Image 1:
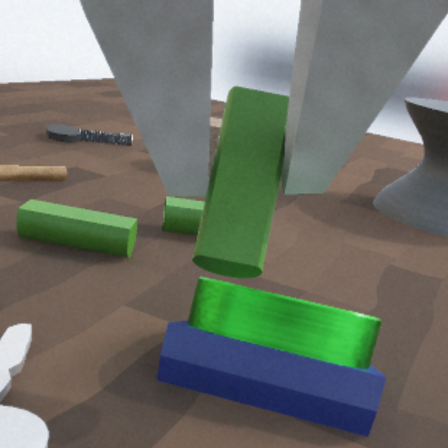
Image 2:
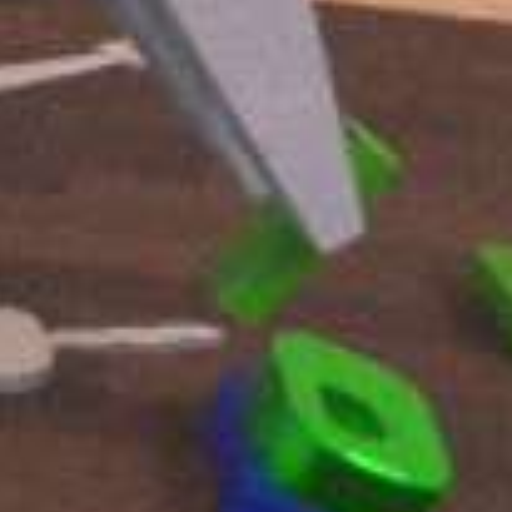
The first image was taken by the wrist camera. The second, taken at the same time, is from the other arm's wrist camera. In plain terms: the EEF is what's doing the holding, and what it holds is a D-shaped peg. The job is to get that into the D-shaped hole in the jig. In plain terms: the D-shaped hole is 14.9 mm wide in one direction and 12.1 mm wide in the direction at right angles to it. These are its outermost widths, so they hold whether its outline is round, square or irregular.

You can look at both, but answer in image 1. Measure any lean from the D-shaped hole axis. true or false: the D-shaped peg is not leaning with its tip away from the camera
true
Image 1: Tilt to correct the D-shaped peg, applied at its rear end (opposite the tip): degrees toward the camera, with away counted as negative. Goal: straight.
14.5°
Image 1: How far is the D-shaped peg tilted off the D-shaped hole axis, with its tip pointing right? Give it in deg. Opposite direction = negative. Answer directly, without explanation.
3.2
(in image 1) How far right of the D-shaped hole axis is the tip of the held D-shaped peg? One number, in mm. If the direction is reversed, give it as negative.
-17.6
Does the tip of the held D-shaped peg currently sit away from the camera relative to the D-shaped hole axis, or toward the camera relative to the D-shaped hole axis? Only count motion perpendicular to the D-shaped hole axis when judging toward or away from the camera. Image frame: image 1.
Toward
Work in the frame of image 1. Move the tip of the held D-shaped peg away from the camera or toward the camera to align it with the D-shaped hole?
Away
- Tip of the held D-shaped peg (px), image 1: (227,266)
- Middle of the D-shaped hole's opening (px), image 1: (310,302)
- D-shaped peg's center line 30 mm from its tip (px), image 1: (257,118)
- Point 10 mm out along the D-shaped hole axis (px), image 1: (322,256)
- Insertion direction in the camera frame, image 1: [-0.23, 0.97, 0.11]
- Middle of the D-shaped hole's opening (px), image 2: (347,411)
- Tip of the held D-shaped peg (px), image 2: (225,297)
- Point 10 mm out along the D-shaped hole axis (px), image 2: (379,357)
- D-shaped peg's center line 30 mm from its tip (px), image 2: (353,154)
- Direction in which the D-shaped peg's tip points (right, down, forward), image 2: [-0.66, 0.73, 0.17]
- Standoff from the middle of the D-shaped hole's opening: 2.7 mm
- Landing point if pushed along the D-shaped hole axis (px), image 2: (217,312)
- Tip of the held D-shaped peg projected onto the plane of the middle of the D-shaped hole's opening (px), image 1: (223,280)
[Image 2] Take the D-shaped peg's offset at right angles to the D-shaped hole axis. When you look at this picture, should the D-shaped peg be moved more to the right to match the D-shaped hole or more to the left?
right
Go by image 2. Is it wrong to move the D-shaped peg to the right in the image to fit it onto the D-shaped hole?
No
